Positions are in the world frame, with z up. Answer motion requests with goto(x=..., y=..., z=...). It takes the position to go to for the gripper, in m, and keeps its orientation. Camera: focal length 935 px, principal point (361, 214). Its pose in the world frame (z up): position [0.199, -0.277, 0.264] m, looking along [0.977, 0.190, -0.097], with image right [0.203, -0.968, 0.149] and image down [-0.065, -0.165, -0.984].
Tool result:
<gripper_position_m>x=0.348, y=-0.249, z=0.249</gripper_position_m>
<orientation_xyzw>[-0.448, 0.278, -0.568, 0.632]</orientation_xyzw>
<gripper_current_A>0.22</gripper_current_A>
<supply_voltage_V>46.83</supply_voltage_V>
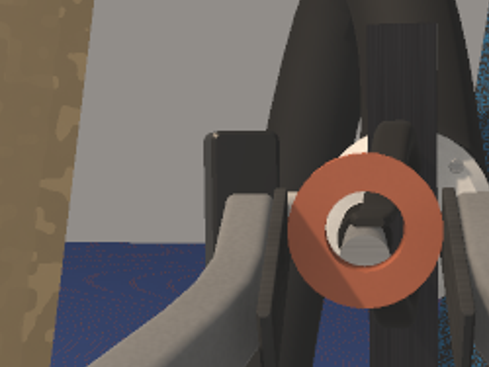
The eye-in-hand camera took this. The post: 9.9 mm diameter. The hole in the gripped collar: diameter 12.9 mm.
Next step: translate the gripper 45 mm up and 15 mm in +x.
goto(x=0.363, y=-0.249, z=0.294)
